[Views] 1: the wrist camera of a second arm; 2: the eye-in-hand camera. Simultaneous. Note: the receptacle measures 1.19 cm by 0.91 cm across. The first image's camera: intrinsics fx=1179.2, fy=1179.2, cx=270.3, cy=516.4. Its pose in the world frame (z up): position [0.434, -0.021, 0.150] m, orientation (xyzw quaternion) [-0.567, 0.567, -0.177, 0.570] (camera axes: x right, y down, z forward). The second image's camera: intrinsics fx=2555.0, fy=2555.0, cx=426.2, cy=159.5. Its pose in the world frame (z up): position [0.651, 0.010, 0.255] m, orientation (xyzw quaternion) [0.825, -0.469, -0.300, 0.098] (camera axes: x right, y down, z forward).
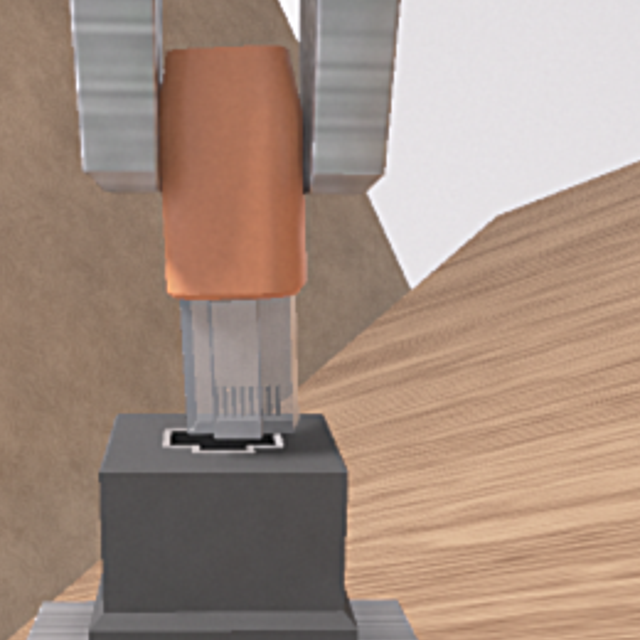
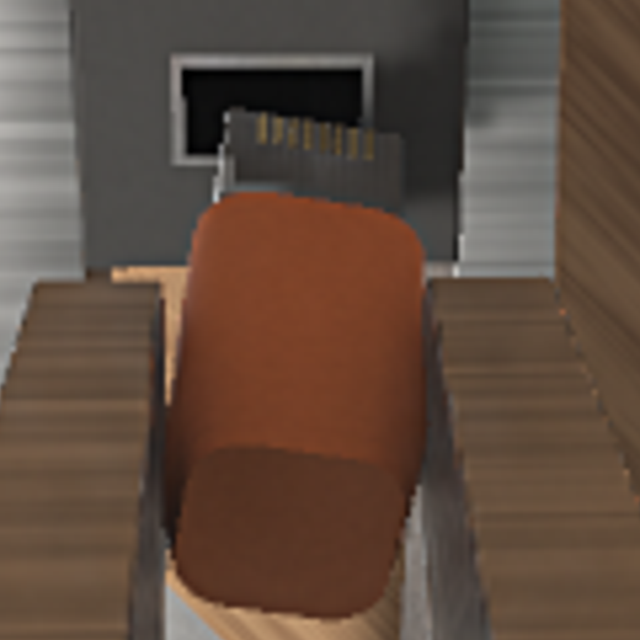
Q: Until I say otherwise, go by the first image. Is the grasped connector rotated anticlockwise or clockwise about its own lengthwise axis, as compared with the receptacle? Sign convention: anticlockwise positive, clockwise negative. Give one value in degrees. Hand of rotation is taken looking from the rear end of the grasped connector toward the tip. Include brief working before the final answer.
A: Across its tip, its midline runs from [192, 428] to [296, 427]
Matched to the receptacle, that would run from [191, 430] to [296, 425]
So it's rolled about 9° clockwise
Final answer: -9
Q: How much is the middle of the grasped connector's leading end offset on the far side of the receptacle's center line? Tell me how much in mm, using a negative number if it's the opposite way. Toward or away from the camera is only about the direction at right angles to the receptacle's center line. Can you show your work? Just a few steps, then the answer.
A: The first image: tip at [244, 427], receptacle at [222, 438]
The second image: tip at [308, 162], receptacle at [272, 110]
Let g be the gap along the axis, d the offset away from the first image's camera, and s the offset to the right in the first image
s ≈ 2.4 mm
In the first image it looks 1.2 mm out along the axis: 0.97 g + 0.25 d = 1.2
In the second image it looks 3.4 mm out along the axis: 0.49 g - 0.87 d + 0.04 s = 3.4
Solving: g = 1.9 mm, d = -2.7 mm
Final answer: -2.7
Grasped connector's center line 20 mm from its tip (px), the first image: [236, 243]
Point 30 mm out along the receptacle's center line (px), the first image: [223, 162]
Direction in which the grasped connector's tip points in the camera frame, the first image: [0.03, 0.95, 0.31]
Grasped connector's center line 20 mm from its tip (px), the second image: [299, 332]
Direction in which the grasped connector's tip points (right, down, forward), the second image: [-0.01, -0.51, 0.86]
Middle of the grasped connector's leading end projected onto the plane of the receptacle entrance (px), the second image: [307, 147]
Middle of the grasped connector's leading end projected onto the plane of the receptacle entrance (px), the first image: [244, 444]
